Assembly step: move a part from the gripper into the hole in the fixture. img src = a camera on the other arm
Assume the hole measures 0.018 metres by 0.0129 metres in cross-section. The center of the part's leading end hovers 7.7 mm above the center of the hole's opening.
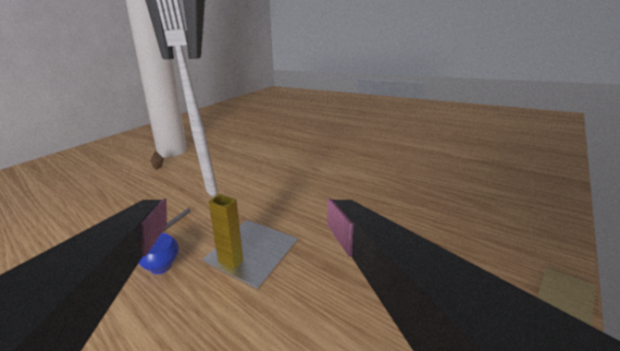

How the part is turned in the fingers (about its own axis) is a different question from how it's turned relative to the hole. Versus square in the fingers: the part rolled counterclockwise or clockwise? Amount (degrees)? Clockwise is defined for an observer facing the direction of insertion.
Can't tell exactly from this view: somewhere between 28 deg clockwise and 7 deg counterclockwise. A closer look or another angle would help.

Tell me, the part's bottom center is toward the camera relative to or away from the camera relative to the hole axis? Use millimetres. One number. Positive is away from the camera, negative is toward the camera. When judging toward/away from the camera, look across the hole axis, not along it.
-1.1

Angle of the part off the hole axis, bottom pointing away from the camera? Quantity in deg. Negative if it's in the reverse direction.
4

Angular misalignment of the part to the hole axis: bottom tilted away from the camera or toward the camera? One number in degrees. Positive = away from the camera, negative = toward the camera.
4

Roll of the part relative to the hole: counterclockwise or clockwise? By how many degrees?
Unclear from this view: probably between 19 deg clockwise and 16 deg counterclockwise. A closer look or another angle would help.

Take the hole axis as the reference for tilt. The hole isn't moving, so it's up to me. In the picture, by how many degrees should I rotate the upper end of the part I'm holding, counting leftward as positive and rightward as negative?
-4°

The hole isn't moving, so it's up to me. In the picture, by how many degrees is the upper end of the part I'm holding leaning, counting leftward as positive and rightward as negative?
4°

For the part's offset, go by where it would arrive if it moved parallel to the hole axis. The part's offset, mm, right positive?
-7.1 mm
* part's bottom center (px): [213, 194]
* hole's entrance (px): [222, 200]
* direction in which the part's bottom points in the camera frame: [0.14, 0.89, 0.43]
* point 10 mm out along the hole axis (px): [221, 190]
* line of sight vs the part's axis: 57 deg
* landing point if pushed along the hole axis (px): [214, 202]
